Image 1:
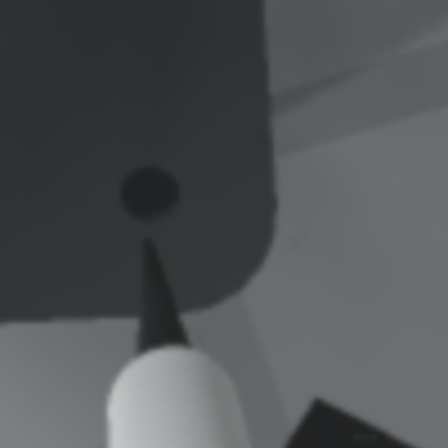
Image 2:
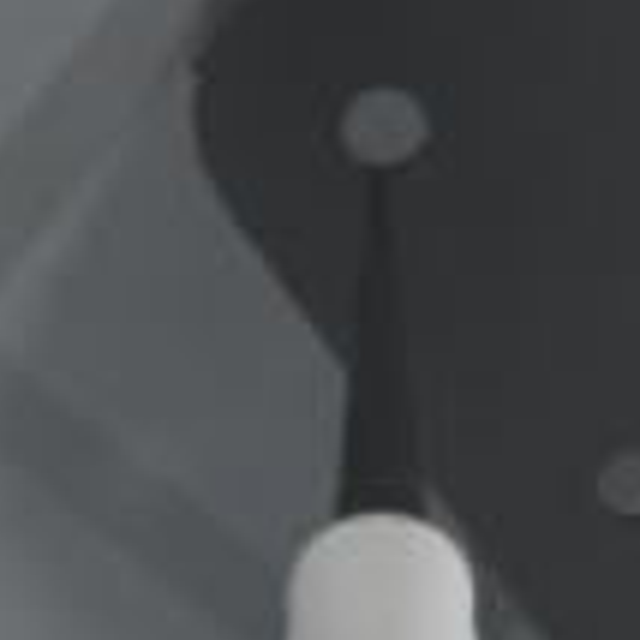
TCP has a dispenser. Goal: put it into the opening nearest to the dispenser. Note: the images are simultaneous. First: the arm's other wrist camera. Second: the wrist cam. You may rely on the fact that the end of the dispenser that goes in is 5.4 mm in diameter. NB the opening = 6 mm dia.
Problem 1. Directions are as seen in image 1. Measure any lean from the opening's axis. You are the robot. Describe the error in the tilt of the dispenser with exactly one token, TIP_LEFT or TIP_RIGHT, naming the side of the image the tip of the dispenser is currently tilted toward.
TIP_LEFT

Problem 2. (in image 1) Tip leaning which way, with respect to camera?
Away from the camera.

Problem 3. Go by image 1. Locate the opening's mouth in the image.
(150, 194)

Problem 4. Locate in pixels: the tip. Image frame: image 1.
(147, 243)

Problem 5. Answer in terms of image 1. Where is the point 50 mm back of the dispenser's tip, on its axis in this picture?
(174, 419)

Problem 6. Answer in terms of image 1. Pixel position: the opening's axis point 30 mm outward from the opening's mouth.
(126, 330)

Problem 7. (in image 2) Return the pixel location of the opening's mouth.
(384, 131)

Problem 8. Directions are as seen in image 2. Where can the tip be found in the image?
(377, 173)

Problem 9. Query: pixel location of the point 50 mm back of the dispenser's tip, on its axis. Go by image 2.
(381, 613)

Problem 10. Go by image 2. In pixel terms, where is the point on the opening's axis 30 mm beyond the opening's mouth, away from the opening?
(389, 249)

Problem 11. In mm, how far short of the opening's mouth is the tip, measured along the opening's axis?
11 mm

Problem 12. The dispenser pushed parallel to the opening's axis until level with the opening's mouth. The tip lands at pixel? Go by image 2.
(376, 132)

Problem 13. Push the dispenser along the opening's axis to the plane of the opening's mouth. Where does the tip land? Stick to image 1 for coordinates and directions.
(155, 196)
